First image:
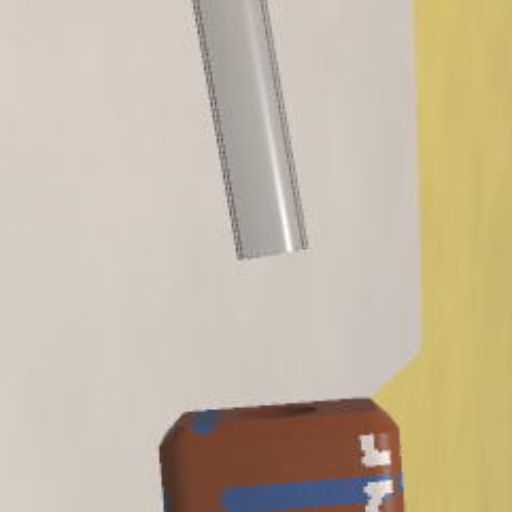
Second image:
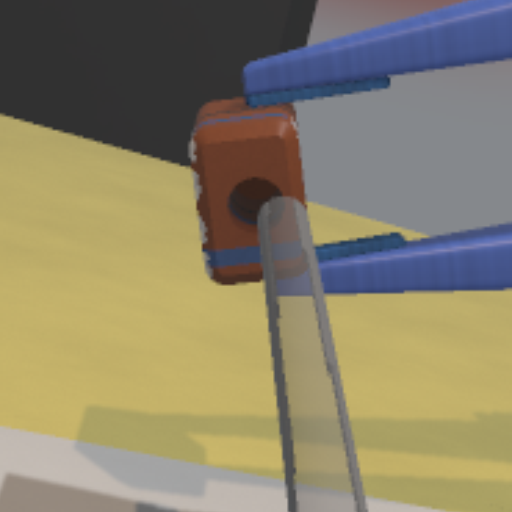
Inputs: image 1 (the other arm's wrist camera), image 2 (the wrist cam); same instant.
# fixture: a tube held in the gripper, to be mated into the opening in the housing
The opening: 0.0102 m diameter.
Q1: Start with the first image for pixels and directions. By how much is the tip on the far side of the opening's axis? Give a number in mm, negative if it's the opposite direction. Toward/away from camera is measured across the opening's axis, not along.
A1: -4.8

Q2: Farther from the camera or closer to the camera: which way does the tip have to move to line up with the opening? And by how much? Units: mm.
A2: Farther, 4.8 mm

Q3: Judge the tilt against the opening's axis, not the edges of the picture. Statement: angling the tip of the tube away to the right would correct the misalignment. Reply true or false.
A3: false

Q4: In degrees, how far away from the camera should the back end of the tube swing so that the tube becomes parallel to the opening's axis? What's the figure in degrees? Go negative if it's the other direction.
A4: 2
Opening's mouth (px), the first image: x=277, y=412
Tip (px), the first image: x=273, y=253
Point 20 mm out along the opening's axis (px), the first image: x=264, y=250
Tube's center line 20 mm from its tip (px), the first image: x=244, y=85
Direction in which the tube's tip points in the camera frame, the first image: [0.17, 0.98, 0.11]
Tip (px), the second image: x=283, y=220
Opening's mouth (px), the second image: x=256, y=205
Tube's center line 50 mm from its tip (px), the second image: x=299, y=329
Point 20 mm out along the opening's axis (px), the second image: x=255, y=230
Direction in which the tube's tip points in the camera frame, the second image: [-0.08, -0.34, 0.94]
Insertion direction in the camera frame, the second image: [-0.04, -0.25, 0.97]
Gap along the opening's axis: 19.6 mm
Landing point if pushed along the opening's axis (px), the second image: x=282, y=197
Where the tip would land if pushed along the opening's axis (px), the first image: x=285, y=416

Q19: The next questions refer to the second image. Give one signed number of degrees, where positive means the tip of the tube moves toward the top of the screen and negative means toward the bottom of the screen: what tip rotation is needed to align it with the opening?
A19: -5

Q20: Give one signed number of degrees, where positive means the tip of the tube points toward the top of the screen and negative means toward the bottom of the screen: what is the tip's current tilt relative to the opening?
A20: 5

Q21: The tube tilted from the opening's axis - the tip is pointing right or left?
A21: Left
